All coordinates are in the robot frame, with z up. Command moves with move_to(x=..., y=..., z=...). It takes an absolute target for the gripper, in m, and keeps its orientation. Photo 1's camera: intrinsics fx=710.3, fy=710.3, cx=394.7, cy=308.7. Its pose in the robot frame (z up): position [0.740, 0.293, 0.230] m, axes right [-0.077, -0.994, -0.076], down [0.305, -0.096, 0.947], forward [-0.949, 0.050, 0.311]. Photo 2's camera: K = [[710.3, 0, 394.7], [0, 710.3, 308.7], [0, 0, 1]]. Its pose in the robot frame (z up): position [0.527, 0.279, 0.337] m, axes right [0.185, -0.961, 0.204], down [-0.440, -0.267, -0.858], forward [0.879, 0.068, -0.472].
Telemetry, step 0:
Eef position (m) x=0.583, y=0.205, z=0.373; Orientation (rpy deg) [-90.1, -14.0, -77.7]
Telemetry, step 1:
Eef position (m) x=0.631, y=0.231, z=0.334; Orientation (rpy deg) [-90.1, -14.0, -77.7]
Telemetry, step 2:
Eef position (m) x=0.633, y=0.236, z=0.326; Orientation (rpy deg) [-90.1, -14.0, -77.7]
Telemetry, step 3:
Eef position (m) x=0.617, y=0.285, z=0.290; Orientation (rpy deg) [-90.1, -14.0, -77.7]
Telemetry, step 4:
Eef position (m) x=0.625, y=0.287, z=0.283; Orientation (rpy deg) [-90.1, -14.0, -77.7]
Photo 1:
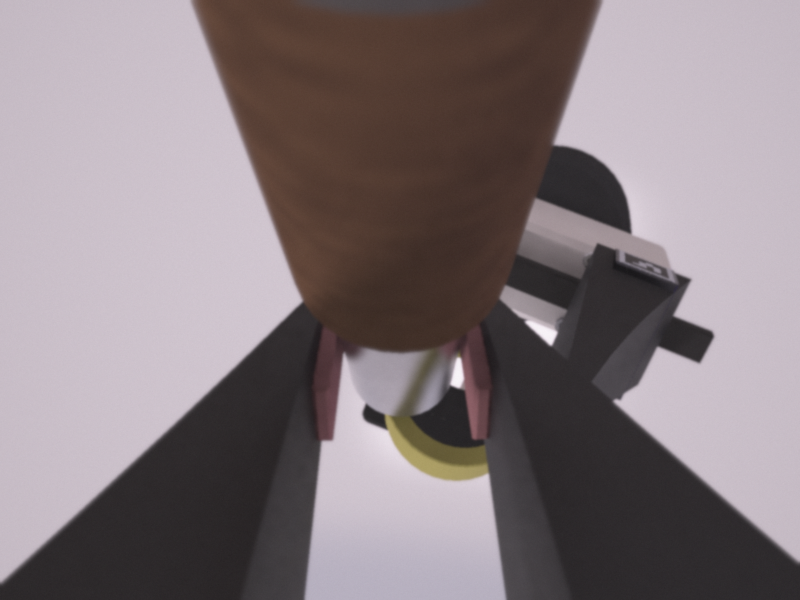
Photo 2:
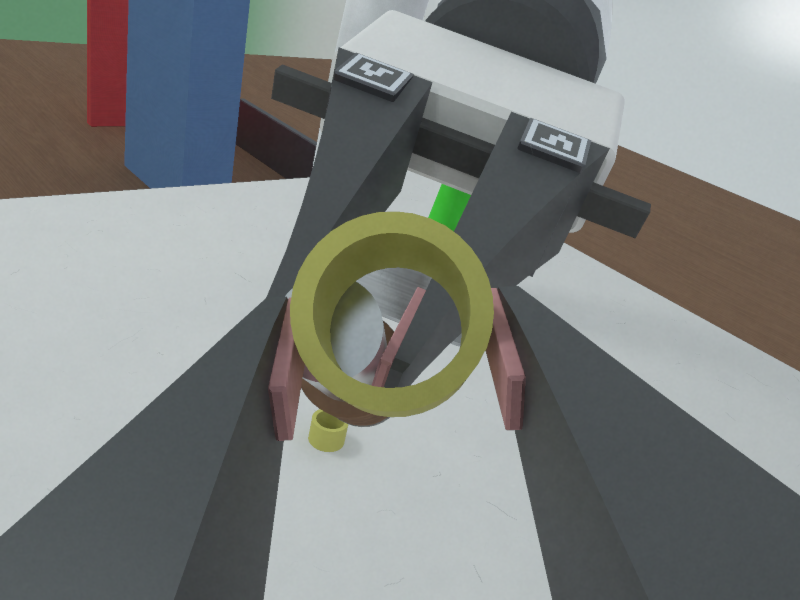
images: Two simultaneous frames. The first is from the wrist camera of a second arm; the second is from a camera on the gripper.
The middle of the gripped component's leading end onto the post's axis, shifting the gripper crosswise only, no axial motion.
move_to(x=0.624, y=0.298, z=0.281)
